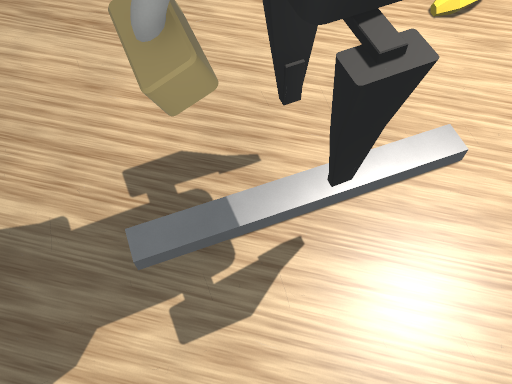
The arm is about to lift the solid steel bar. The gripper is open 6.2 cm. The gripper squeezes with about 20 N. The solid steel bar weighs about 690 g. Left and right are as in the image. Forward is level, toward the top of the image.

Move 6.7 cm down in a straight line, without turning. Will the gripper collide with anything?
Yes.
